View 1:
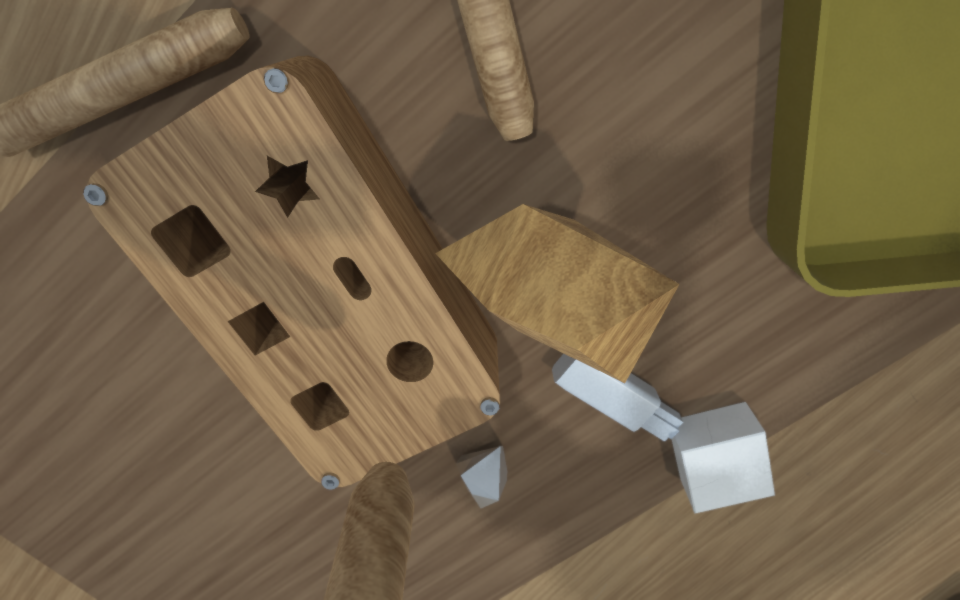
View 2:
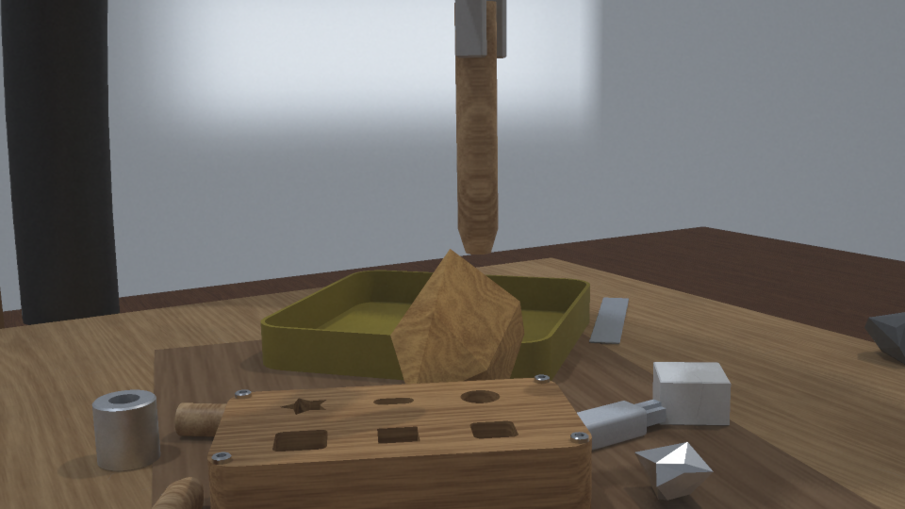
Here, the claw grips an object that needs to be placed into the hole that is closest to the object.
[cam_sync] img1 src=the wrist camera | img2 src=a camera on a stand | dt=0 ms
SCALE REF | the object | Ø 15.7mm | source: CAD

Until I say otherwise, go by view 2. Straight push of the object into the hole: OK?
Yes. It's lined up and straight, so guide it straight in.
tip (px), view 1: (387, 477)
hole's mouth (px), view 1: (409, 362)
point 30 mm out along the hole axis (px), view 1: (399, 412)
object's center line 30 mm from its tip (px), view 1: (369, 570)
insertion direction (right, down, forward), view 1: [0.00, -0.41, 0.91]
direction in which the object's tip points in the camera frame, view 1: [0.00, -0.42, 0.91]
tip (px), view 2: (478, 252)
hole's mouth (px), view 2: (480, 396)
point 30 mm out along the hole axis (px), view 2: (479, 324)
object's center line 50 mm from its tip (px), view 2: (476, 122)
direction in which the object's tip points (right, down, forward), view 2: [0.02, 0.98, 0.18]
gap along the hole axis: 58.8 mm
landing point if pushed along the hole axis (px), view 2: (480, 396)
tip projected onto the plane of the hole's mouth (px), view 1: (409, 362)
